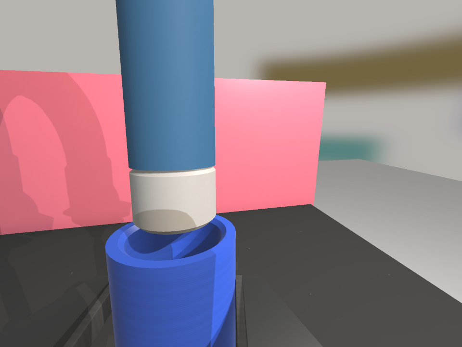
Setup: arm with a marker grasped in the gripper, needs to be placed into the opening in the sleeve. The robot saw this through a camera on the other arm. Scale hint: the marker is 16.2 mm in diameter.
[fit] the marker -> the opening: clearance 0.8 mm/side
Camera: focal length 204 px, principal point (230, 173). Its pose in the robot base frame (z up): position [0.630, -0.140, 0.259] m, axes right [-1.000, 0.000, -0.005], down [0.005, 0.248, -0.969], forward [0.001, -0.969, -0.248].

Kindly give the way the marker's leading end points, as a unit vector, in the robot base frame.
[0.01, 0.09, -1.00]
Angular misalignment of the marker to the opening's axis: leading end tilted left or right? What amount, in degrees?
0°
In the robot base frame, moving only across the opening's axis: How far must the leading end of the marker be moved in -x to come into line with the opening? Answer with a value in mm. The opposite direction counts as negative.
0
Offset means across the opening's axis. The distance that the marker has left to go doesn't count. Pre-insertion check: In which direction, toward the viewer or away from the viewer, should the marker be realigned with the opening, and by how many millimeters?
Toward the viewer, 3 mm
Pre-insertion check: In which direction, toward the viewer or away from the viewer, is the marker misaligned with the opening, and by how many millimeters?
Away from the viewer, 3 mm
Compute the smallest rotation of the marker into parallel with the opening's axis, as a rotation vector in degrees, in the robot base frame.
[0, 0, 0]
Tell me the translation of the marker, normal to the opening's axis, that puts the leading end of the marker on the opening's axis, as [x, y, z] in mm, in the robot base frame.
[-0.5, 2.9, 0.3]
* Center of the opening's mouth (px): (175, 231)
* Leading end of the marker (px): (176, 219)
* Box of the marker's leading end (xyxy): [139, 208, 211, 234]
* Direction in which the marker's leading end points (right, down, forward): [0.00, 0.99, 0.16]
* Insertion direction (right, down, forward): [0.00, 0.99, 0.16]
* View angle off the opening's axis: 66°
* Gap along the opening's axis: 1 mm
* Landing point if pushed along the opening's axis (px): (176, 225)
